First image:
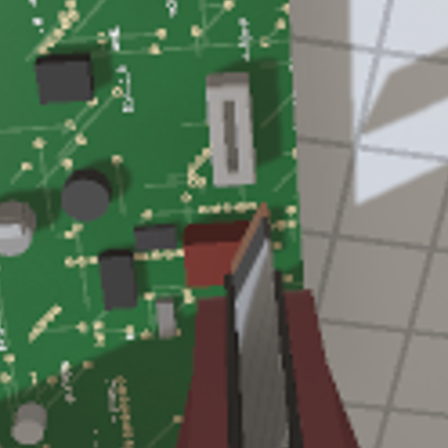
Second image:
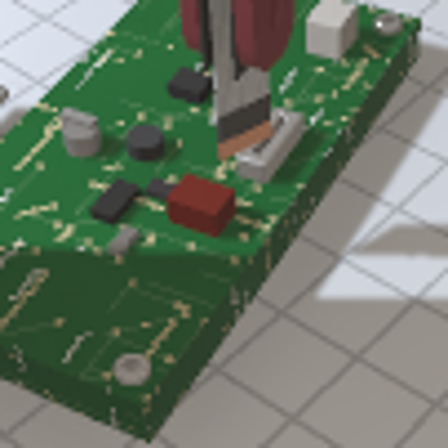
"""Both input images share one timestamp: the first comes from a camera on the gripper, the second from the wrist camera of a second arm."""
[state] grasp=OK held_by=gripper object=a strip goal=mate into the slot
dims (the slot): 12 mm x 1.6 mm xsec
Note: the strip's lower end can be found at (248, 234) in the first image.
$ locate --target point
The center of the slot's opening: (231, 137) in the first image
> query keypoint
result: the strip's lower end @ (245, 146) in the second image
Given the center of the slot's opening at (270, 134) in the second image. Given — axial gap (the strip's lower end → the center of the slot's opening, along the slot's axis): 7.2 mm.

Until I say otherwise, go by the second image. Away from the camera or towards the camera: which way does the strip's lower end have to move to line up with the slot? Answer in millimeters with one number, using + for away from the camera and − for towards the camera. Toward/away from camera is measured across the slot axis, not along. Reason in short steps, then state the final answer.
The second image: tip at (245, 146), slot at (270, 134)
The first image: tip at (248, 234), slot at (231, 137)
Let g be the gap along the axis, d the offset away from the second image's camera, and s the offset to the right in the second image
s ≈ -4.9 mm
In the second image it looks -2.1 mm out along the axis: 0.76 g + 0.65 d + 0.01 s = -2.1
In the first image it looks 14.5 mm out along the axis: 0.46 g - 0.76 d - 0.46 s = 14.5
Solving: g = 7.3 mm, d = -11.7 mm
Answer: 11.7
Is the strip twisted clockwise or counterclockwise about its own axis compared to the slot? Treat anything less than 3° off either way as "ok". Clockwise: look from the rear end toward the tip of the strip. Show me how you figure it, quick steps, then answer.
Across its tip, its midline runs from (219, 159) to (270, 134)
Matched to the slot, that would run from (230, 165) to (259, 128)
So it's rolled about 27° clockwise
Answer: Clockwise
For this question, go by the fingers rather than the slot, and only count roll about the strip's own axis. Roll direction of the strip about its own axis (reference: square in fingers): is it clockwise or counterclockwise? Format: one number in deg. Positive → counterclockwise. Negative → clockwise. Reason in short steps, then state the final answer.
Across its tip, its midline runs from (219, 159) to (270, 134)
Square in the fingers, that would run from (230, 165) to (259, 128)
So it's rolled about 27° clockwise
Answer: -27
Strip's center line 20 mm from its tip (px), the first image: (255, 317)
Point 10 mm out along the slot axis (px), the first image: (233, 170)
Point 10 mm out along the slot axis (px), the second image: (268, 94)
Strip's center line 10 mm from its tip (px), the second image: (243, 104)
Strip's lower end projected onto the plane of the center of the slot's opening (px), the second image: (247, 175)
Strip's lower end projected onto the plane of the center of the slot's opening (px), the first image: (247, 209)
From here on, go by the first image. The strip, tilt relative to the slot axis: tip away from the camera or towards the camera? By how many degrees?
1° away
